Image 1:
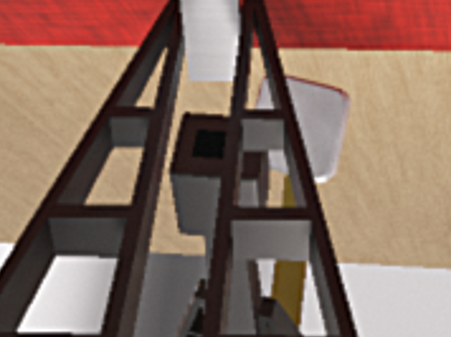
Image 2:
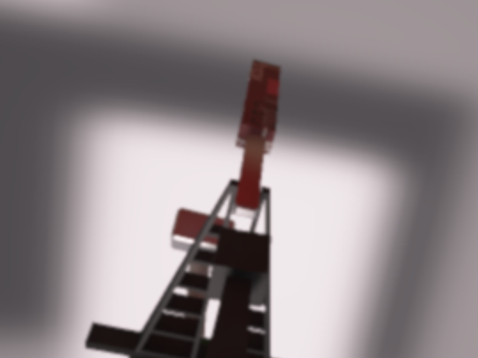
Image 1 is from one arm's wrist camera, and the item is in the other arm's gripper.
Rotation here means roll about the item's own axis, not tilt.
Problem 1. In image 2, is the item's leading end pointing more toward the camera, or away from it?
Away

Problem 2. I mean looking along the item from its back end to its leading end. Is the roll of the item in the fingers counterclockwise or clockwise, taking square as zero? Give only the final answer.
Clockwise
